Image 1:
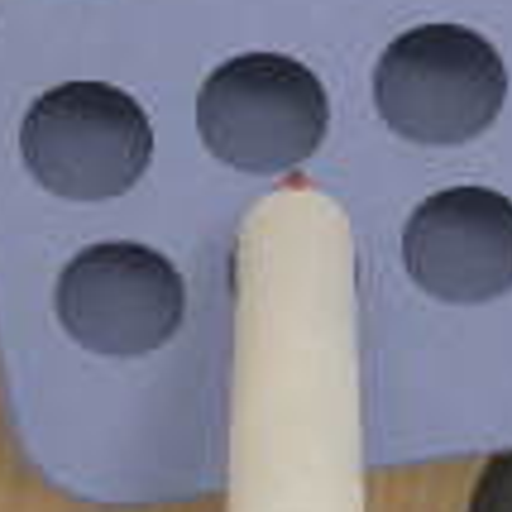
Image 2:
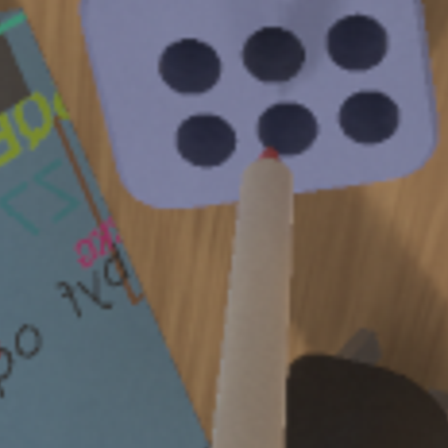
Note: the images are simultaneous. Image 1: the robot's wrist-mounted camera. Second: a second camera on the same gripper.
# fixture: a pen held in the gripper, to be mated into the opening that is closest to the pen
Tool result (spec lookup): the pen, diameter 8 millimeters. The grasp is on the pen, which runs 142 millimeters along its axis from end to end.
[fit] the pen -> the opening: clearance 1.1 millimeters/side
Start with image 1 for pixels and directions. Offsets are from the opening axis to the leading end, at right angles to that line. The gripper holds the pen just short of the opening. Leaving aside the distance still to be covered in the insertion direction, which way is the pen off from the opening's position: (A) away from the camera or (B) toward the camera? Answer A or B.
A

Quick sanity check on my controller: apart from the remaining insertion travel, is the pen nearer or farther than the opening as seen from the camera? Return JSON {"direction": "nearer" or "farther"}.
{"direction": "farther"}

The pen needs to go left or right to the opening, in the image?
Left

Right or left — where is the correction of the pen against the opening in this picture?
Left

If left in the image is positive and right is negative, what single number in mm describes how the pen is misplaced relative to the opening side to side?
-2.5 mm
